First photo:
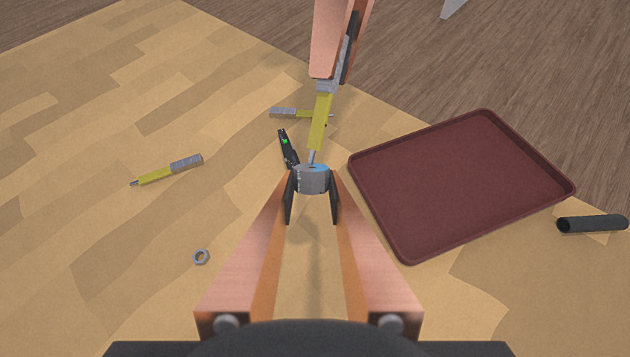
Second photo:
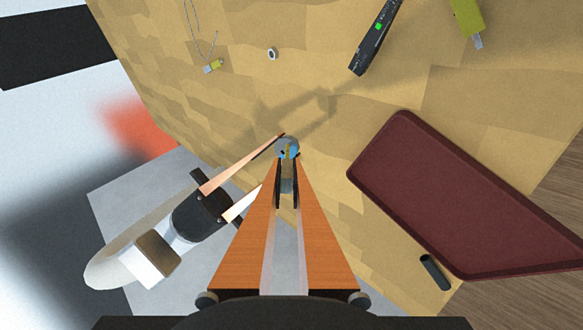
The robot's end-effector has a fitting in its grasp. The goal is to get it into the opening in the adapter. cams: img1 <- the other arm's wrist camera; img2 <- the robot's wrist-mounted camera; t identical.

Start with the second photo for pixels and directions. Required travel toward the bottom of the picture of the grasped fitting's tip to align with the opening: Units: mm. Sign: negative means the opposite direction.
5.8

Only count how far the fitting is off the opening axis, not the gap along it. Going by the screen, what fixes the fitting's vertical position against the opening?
Bring it lower

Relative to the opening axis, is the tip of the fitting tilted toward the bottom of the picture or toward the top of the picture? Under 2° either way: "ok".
Up

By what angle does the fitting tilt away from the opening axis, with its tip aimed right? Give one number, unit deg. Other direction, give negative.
-10

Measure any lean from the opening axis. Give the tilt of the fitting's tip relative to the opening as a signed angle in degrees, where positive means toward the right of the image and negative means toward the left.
-10°

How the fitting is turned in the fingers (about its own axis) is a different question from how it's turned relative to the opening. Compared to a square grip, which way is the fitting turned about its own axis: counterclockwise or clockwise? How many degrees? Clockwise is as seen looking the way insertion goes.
Unclear from this view: somewhere between 33° clockwise and 24° counterclockwise. I'd look again from closer, or from another side.

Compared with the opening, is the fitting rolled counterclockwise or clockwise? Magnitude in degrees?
Hard to tell from this view: probably between 62° clockwise and 6° clockwise. A closer look or another angle would help.
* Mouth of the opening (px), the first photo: (312, 167)
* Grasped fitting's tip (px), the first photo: (310, 164)
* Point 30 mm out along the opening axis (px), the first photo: (312, 119)
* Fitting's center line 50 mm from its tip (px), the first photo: (326, 86)
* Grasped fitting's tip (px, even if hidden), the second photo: (287, 146)
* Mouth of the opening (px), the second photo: (282, 152)
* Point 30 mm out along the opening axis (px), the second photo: (275, 159)
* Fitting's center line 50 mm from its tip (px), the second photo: (286, 167)
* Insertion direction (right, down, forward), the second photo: [0.18, -0.26, 0.95]
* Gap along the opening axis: 0.7 mm
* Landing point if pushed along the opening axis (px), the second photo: (287, 146)
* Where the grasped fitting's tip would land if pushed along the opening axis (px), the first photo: (310, 165)

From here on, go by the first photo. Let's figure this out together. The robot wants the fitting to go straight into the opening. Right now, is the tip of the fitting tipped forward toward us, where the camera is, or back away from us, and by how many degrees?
Forward toward us, 3 degrees.

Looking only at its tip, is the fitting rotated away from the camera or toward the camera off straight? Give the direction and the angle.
Toward the camera, 3°
